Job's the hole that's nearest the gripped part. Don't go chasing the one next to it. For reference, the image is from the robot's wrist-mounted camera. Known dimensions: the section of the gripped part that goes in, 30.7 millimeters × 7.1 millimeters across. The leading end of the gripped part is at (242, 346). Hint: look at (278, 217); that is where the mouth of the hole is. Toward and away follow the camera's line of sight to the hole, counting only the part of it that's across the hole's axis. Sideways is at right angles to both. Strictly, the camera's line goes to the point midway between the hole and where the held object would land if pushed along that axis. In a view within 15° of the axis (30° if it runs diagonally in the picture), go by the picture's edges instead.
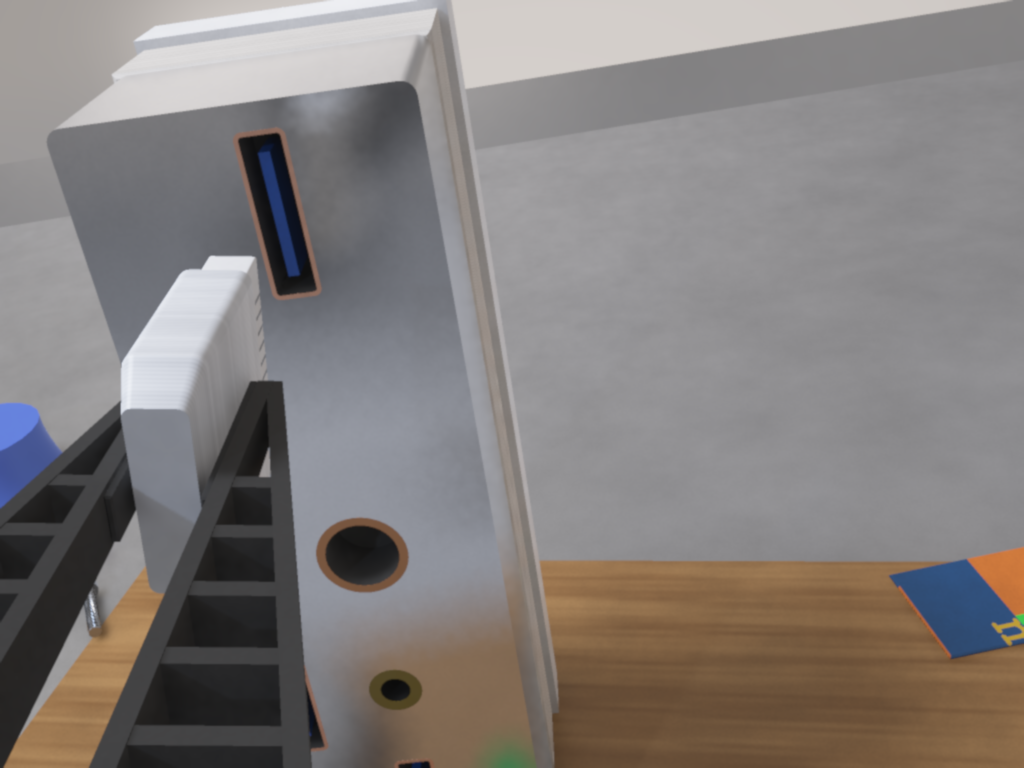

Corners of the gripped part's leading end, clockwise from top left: (209, 255), (256, 256), (273, 430), (229, 429)
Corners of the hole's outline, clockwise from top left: (237, 137), (279, 131), (317, 291), (277, 296)
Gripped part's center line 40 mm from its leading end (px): (178, 484)
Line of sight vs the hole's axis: 22.5°
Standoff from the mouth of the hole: 40 mm
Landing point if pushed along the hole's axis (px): (285, 253)
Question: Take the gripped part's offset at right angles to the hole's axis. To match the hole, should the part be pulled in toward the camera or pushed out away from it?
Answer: Pulled in
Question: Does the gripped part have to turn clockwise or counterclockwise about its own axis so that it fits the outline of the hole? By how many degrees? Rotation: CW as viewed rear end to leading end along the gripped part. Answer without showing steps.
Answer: Counterclockwise, 8.8°
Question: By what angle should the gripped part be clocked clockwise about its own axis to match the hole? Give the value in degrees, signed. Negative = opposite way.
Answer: -8.8
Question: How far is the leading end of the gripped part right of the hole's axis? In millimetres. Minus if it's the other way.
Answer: +4
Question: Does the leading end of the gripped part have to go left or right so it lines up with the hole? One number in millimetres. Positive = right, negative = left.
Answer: -4
